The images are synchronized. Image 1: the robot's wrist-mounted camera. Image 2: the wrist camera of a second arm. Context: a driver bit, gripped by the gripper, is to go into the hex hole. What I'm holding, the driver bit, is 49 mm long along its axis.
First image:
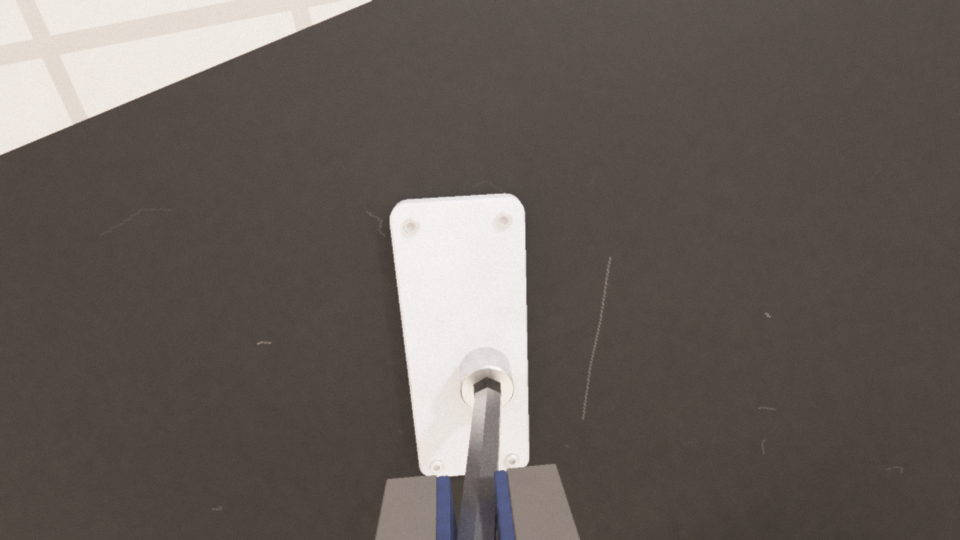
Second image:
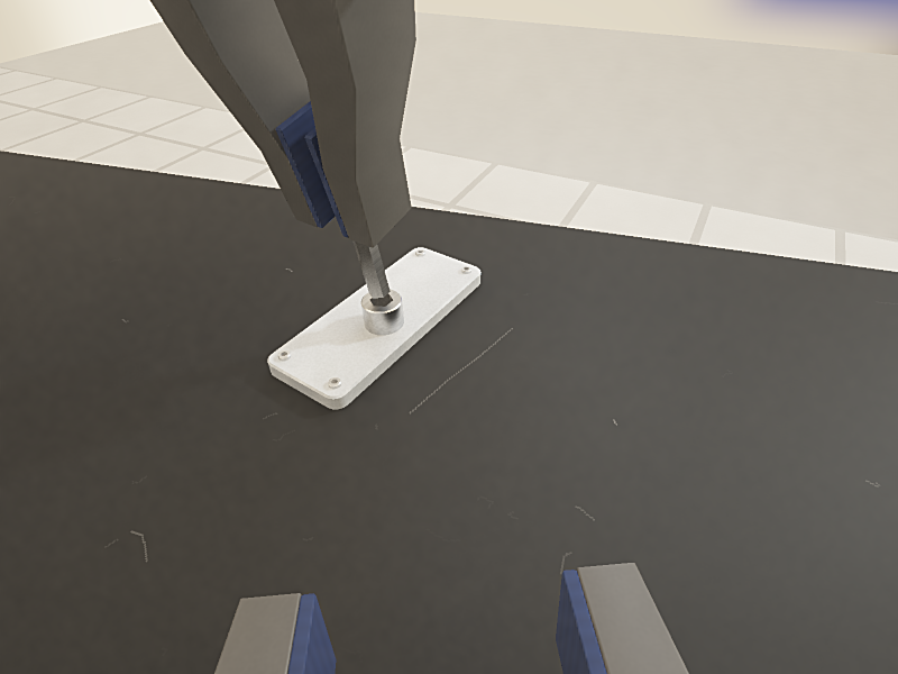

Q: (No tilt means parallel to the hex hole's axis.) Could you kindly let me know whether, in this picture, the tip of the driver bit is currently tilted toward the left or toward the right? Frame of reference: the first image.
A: The tip is tilted toward the right.
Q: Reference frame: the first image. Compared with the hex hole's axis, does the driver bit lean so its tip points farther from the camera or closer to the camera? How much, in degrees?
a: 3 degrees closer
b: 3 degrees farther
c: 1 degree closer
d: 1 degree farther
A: a
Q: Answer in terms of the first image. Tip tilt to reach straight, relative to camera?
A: 3° away from the camera.
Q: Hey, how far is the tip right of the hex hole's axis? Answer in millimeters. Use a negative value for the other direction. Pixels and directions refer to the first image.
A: 0.0
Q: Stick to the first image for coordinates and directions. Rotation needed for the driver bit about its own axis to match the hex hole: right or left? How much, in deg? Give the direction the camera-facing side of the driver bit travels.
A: 1 degree right
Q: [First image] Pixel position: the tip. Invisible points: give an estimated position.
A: (488, 398)
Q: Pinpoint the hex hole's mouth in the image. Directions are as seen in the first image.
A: (487, 390)
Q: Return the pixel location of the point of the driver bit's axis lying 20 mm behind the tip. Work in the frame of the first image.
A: (483, 457)
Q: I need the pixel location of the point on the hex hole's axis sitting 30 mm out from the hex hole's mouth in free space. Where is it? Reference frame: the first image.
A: (497, 476)
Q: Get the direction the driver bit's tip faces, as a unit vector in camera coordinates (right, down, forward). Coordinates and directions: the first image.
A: [0.07, -0.40, 0.91]
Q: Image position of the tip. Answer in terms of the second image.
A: (380, 293)
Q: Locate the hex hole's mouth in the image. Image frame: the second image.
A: (381, 299)
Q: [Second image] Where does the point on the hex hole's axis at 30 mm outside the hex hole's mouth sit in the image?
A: (371, 224)
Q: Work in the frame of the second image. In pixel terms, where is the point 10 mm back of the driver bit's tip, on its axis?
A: (372, 269)
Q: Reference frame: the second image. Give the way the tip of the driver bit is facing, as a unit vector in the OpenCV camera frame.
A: [0.16, 0.76, 0.63]
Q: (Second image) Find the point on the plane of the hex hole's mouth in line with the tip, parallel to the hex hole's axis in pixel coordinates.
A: (380, 300)
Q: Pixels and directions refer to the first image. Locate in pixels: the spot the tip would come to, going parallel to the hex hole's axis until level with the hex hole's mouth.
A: (487, 391)
